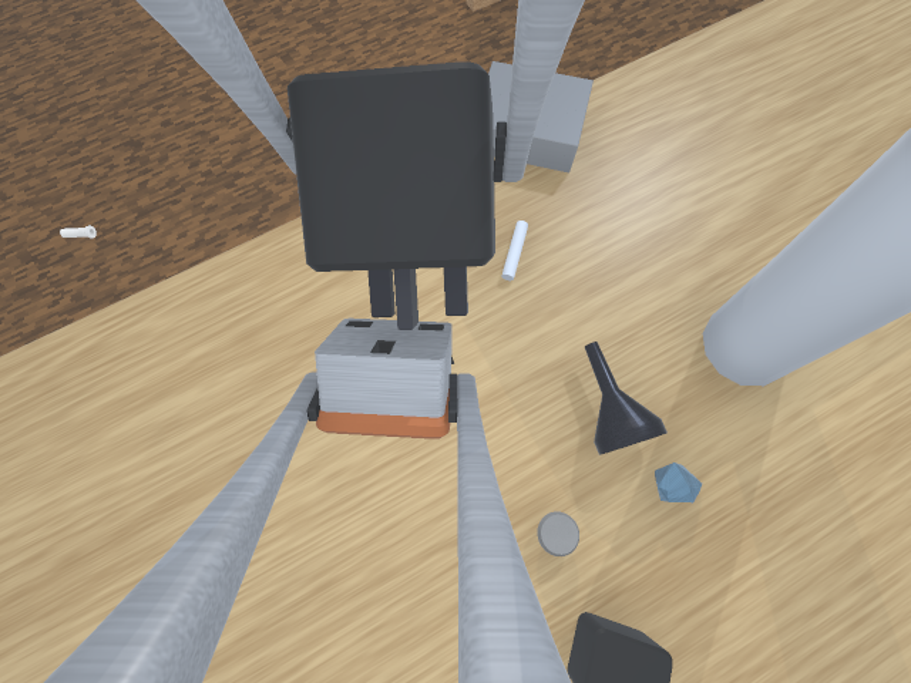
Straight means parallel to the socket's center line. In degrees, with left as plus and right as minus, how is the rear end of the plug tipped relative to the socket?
+3°

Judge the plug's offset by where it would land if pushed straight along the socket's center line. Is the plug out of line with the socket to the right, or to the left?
right

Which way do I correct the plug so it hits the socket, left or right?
left

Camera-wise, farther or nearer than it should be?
Nearer

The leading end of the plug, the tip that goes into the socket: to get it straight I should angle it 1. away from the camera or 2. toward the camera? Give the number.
1
